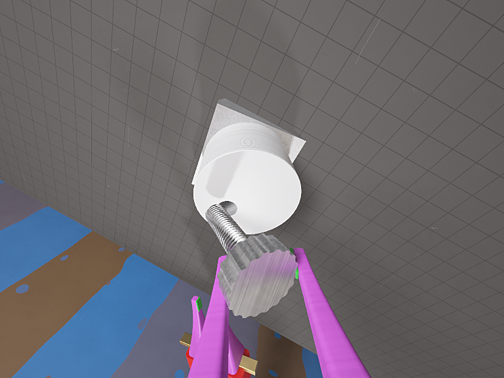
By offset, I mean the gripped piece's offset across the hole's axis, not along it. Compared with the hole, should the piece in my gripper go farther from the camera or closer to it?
It should go farther from the camera.
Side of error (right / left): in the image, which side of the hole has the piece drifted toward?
Left
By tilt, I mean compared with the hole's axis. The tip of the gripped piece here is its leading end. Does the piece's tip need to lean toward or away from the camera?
It needs to lean toward the camera.
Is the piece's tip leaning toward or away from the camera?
It's leaning away from the camera.
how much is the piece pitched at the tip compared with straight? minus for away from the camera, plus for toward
-17°
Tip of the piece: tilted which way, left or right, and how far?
23° to the left
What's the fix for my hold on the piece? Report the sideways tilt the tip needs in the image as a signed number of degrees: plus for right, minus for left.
23°
